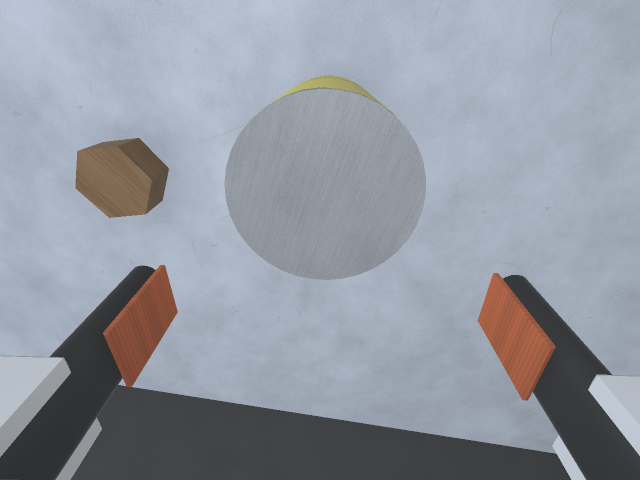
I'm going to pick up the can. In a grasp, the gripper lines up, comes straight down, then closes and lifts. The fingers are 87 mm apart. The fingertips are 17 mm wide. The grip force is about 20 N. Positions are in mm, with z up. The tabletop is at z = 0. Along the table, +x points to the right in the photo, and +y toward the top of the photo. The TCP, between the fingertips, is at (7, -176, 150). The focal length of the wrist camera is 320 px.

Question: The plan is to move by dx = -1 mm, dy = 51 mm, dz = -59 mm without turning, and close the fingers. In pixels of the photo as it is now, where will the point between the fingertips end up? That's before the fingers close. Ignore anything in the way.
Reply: (327, 79)

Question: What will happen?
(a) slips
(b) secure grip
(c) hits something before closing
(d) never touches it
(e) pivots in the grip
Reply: a
